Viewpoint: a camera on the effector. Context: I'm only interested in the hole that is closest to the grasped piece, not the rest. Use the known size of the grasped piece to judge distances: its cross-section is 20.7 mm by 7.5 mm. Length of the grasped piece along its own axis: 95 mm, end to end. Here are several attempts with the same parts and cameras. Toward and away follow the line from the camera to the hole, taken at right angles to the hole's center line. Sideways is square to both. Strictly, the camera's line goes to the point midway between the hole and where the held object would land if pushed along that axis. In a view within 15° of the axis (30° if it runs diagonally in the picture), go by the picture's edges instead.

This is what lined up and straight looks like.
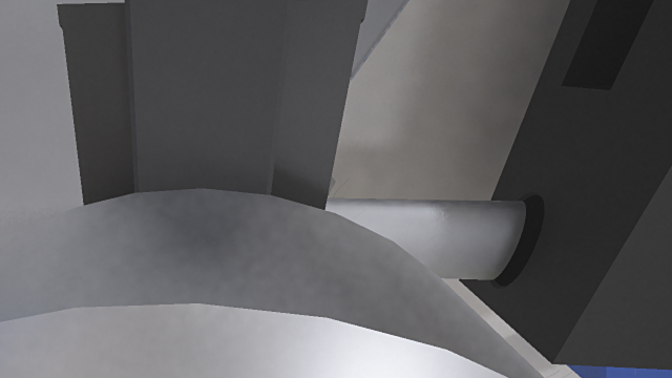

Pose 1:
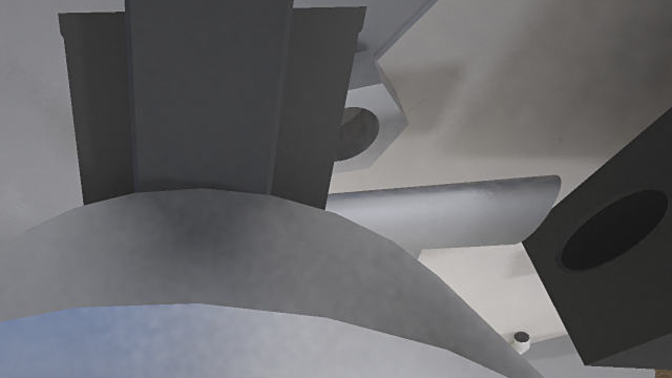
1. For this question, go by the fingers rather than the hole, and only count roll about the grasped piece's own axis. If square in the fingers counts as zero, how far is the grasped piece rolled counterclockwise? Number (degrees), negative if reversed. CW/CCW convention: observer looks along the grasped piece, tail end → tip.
-26
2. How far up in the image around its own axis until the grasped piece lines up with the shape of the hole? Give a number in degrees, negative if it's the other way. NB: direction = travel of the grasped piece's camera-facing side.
-3
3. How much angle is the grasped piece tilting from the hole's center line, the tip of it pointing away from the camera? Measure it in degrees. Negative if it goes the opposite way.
-7
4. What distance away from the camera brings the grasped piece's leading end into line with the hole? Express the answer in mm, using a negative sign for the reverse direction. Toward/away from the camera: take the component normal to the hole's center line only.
-3.1
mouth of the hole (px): [604, 233]
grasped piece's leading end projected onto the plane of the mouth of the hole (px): [592, 213]

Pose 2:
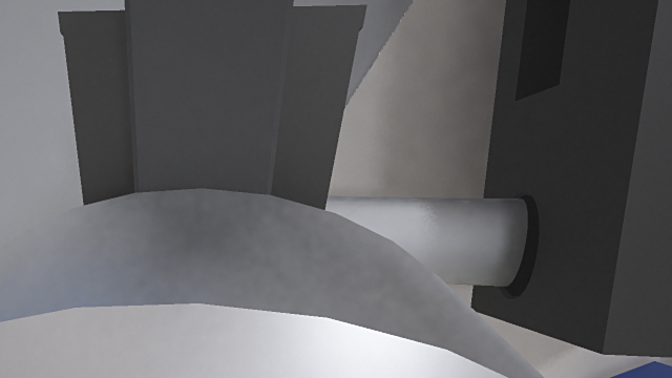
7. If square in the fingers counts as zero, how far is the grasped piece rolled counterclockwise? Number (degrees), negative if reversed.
17
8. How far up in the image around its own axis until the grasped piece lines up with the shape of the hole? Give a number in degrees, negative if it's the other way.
4
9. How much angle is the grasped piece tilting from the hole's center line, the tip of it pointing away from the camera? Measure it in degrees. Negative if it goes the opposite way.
-2
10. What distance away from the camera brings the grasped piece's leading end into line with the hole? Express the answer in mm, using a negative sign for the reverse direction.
-0.6
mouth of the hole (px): [516, 246]
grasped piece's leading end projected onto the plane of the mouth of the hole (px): [514, 243]

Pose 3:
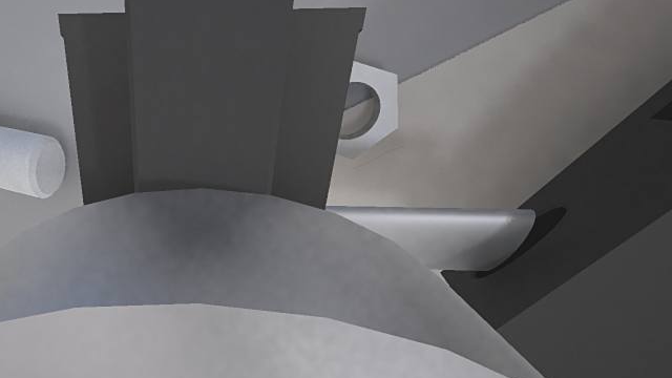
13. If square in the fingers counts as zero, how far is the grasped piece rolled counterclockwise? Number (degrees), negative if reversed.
-23
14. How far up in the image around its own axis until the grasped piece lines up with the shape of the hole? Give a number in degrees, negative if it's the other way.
23
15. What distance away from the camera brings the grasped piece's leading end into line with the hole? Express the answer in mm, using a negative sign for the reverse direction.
4.5
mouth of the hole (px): [515, 242]
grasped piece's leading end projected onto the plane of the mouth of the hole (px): [519, 252]

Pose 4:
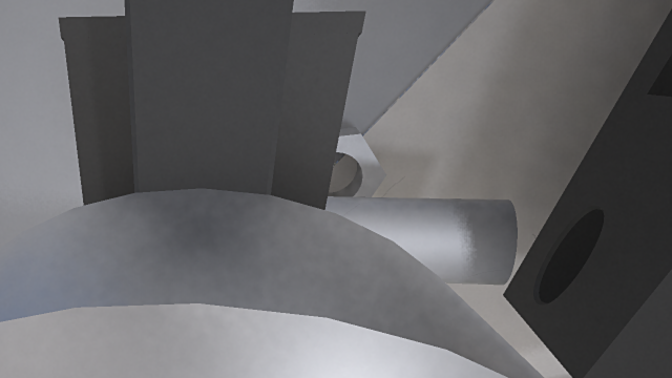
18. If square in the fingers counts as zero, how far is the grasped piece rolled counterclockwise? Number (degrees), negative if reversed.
27
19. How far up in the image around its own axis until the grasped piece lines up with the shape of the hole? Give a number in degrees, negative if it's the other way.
-27
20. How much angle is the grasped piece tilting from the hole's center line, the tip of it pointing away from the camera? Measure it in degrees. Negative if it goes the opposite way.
10
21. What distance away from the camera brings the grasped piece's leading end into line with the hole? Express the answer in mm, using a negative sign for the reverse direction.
-3.2
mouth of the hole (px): [565, 257]
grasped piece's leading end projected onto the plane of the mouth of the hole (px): [557, 251]

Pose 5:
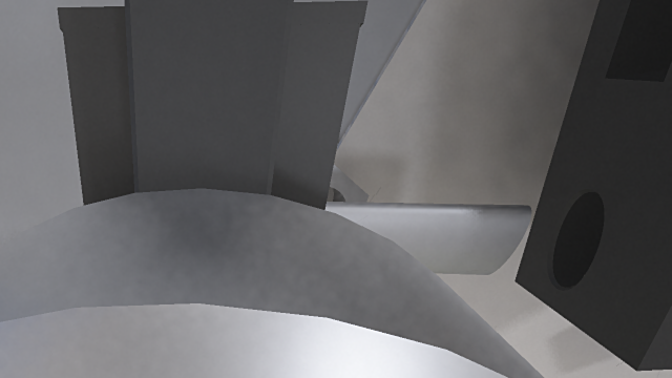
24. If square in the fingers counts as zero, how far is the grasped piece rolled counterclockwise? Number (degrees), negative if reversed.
-13
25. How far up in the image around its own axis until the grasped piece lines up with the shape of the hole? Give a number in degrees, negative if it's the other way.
13
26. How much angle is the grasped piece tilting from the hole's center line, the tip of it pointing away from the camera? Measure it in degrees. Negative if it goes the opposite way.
4
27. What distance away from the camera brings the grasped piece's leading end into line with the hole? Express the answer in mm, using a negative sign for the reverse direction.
-3.1
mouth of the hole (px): [573, 242]
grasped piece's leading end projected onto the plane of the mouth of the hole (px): [561, 237]

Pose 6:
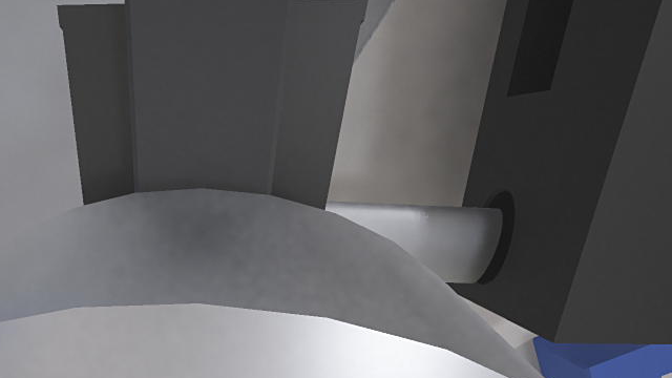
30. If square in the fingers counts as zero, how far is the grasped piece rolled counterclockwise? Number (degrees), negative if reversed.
5
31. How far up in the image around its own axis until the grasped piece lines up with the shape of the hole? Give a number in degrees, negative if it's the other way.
7
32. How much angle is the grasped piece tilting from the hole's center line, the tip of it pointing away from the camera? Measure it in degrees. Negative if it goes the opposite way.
1
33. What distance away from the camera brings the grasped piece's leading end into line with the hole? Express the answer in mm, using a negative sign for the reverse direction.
-1.6
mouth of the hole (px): [491, 237]
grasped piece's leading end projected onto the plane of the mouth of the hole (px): [485, 247]

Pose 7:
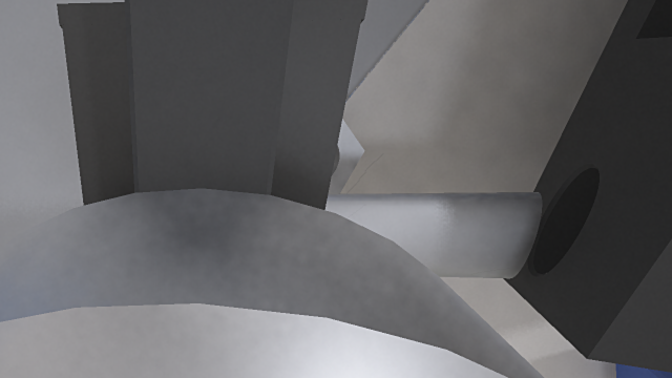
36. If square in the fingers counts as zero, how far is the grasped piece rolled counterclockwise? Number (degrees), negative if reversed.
3
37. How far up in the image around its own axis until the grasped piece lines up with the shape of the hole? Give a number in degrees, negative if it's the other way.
-3
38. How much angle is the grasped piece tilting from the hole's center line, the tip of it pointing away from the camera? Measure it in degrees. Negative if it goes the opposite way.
3
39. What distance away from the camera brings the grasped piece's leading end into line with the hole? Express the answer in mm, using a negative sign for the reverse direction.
-4.5
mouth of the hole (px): [560, 223]
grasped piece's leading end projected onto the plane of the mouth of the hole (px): [540, 239]
